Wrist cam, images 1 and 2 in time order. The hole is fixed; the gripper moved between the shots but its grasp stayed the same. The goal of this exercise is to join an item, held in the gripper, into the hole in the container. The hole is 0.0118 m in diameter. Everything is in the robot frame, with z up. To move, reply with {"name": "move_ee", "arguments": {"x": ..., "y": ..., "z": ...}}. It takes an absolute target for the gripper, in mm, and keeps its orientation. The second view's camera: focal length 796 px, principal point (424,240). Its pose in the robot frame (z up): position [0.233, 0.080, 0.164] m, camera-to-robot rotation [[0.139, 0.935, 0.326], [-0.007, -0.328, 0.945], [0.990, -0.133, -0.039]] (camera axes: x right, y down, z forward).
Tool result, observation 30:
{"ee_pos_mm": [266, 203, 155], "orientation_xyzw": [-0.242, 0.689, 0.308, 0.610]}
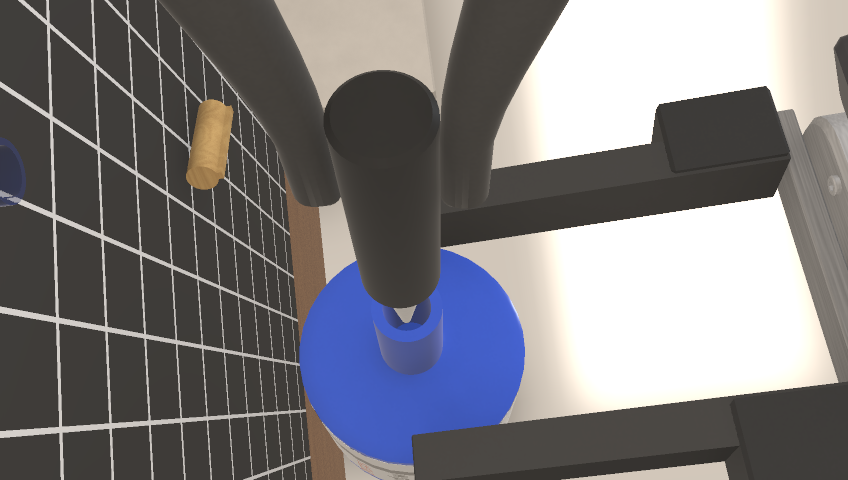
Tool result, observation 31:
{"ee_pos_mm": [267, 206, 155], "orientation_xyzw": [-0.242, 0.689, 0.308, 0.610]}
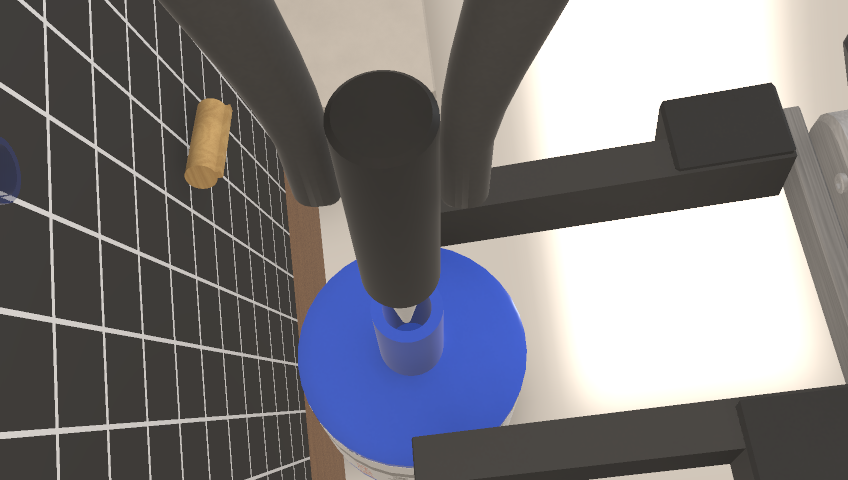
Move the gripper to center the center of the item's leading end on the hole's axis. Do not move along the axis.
{"name": "move_ee", "arguments": {"x": 265, "y": 208, "z": 155}}
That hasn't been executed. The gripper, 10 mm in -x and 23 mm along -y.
{"name": "move_ee", "arguments": {"x": 257, "y": 183, "z": 155}}
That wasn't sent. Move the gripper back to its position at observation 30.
{"name": "move_ee", "arguments": {"x": 266, "y": 203, "z": 155}}
